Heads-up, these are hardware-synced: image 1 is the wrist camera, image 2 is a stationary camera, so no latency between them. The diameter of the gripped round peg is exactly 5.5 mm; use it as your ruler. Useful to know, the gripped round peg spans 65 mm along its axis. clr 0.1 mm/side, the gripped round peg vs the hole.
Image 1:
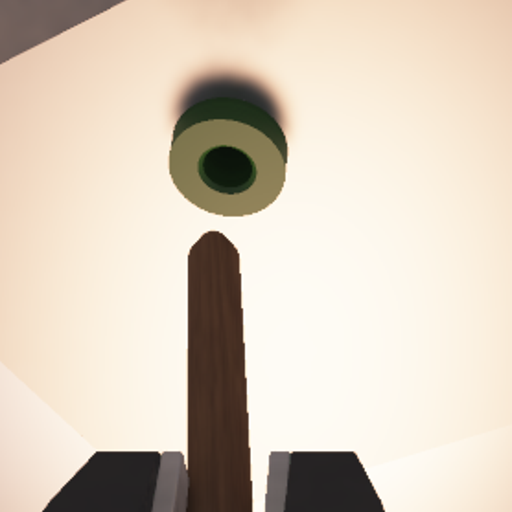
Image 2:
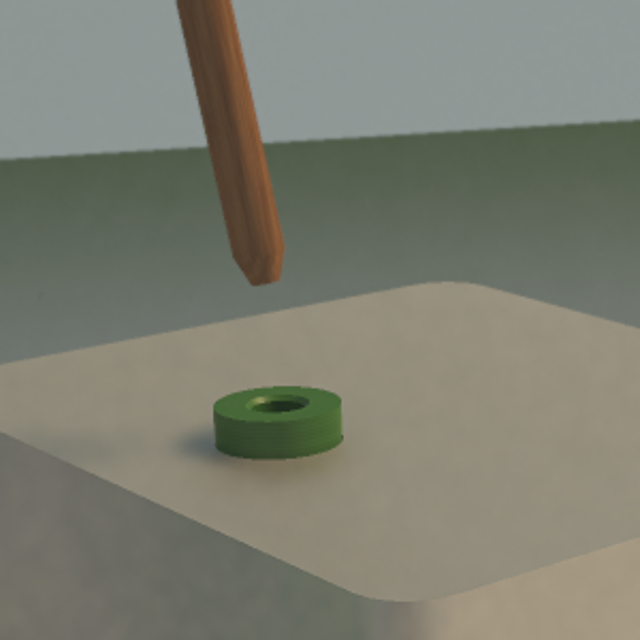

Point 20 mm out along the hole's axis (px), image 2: (267, 219)
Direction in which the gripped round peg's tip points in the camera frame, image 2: [0.17, 0.96, 0.22]
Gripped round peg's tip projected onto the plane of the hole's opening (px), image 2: (272, 404)
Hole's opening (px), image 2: (277, 403)
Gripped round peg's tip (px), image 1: (213, 242)
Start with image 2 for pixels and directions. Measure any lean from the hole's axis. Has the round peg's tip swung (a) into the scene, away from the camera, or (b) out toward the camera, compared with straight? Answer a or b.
b
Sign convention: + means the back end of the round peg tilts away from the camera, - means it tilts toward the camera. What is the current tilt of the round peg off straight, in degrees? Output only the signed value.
+6
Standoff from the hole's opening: 13.3 mm
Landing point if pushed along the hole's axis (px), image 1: (224, 166)
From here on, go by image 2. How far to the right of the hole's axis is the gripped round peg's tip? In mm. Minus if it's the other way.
-0.5
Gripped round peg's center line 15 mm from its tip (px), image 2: (234, 141)
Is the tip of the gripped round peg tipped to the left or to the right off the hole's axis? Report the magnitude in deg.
Right, 9 degrees
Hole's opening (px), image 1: (227, 170)
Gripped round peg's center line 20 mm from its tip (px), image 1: (216, 353)
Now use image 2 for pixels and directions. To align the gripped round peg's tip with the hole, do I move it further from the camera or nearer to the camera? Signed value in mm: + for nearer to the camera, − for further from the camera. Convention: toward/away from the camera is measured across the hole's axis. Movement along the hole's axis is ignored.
-0.3
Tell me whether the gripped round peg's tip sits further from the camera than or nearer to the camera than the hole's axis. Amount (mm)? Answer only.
Nearer, 0.3 mm
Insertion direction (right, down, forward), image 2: [-0.01, 0.96, 0.29]
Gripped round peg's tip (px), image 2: (265, 282)
